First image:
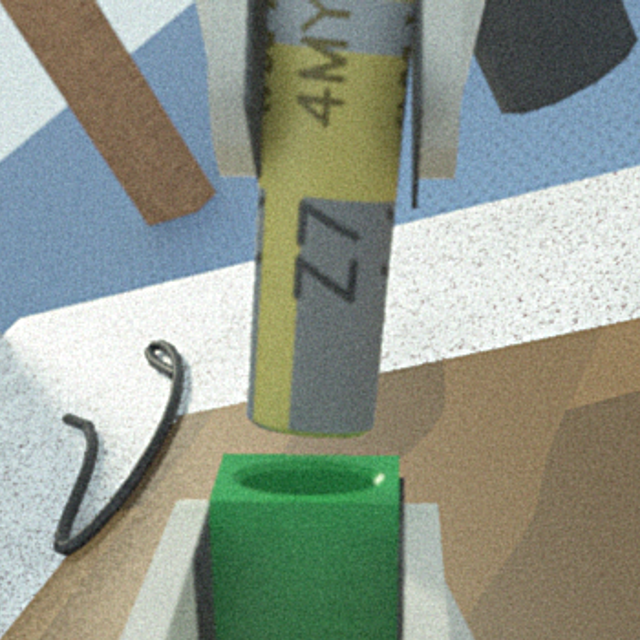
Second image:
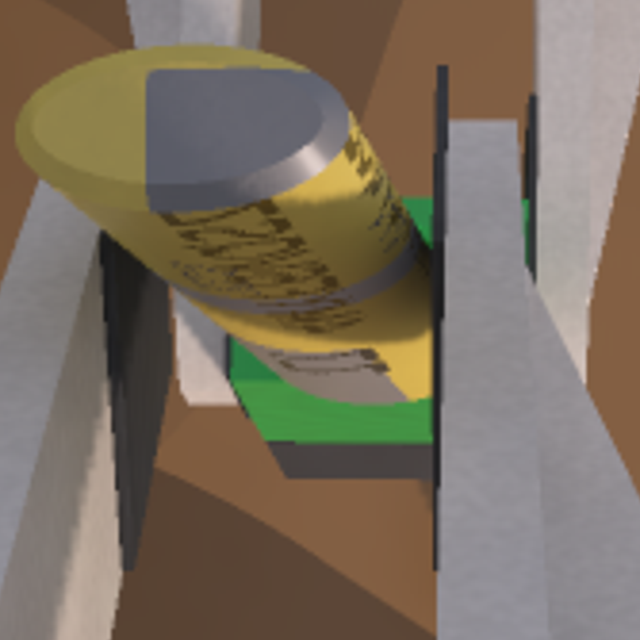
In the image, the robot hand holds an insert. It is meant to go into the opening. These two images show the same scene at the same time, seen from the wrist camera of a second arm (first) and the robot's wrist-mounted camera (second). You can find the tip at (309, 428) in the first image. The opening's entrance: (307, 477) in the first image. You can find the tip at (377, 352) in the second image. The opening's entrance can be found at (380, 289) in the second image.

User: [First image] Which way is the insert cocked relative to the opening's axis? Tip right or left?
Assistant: Left

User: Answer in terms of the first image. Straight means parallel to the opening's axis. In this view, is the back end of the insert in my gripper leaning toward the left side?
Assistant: No

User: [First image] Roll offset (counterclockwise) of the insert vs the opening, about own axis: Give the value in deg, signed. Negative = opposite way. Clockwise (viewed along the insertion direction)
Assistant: 1.2

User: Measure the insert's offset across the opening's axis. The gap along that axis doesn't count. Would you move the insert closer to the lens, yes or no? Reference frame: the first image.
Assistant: Yes

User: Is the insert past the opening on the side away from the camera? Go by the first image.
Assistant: Yes

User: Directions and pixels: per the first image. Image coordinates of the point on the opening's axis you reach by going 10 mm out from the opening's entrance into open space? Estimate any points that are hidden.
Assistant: (306, 397)

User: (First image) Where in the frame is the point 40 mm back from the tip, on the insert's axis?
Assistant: (336, 77)

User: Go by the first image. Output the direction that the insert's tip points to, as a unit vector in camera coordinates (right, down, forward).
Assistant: [-0.10, 0.90, 0.43]

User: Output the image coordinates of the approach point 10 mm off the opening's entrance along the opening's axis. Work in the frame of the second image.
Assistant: (375, 263)

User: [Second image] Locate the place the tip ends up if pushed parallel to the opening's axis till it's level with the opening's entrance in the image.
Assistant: (379, 360)

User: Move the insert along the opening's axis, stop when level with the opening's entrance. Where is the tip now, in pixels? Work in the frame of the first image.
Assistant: (310, 459)
